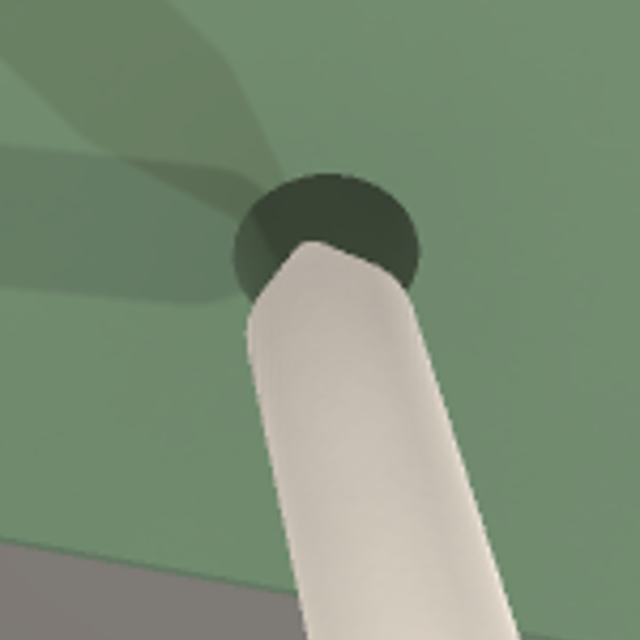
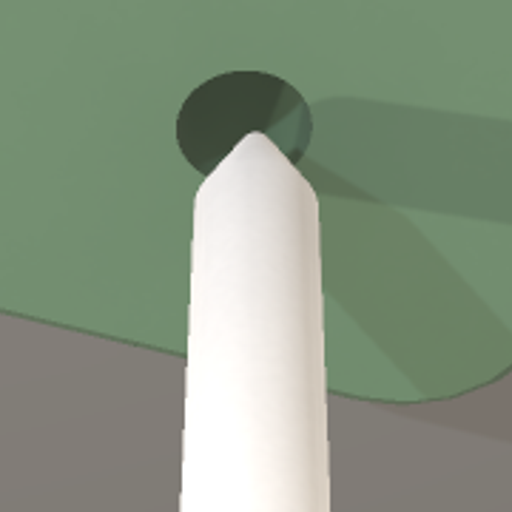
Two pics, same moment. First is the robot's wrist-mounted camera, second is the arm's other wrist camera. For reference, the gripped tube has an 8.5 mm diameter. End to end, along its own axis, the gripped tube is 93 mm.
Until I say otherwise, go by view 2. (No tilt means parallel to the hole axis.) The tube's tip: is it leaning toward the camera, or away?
toward
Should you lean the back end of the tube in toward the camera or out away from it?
toward
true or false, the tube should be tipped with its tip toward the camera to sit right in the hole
false
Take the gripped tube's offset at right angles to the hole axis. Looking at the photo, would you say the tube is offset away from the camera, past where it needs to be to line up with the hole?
Yes
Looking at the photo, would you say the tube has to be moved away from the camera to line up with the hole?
No
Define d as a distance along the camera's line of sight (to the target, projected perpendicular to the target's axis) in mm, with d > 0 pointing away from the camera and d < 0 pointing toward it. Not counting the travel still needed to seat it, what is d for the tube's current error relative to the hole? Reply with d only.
0.7
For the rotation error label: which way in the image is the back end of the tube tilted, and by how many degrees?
Left, 5°
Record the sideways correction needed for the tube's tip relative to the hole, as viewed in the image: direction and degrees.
Left, 5°
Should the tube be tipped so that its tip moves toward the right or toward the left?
Its tip should move toward the left.
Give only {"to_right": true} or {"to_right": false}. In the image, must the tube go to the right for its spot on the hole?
{"to_right": false}
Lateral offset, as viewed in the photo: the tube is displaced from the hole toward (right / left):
Right
